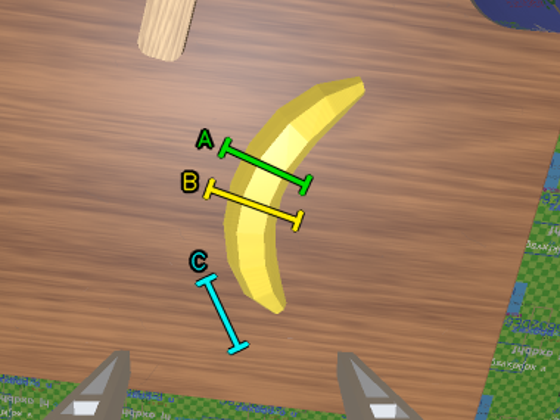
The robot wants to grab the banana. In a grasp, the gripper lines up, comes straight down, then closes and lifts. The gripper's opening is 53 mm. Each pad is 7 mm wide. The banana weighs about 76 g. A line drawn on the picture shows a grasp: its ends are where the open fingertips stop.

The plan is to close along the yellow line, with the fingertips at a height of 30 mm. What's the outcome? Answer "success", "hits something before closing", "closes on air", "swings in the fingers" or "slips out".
closes on air
